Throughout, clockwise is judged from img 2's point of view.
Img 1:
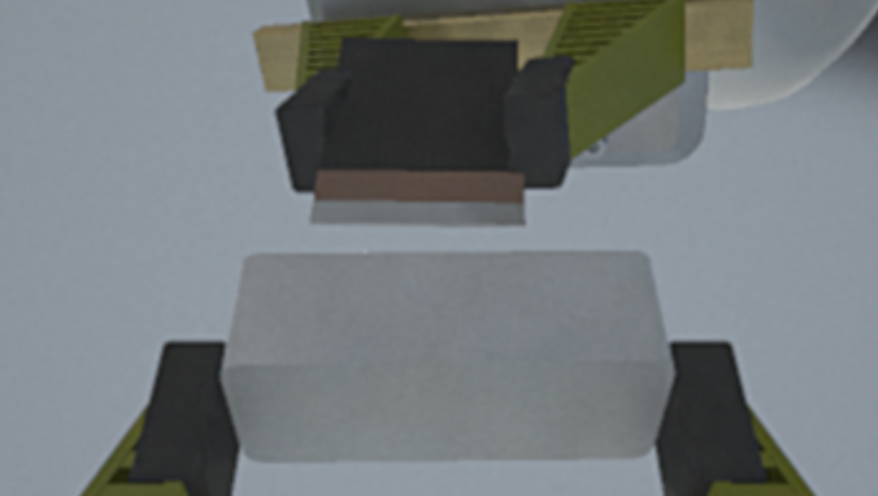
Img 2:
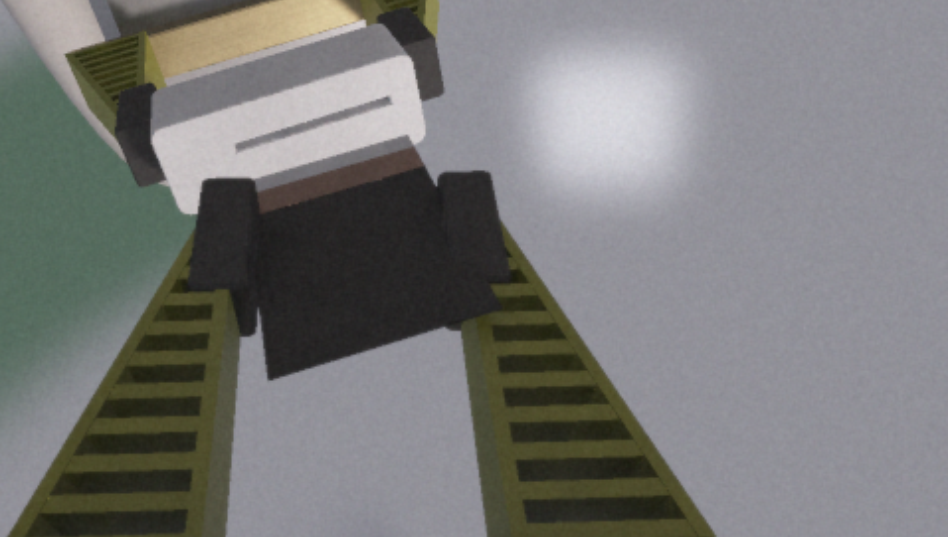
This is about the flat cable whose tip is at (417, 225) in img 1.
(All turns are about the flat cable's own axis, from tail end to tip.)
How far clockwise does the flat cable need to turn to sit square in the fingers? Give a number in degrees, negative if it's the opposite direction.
+11
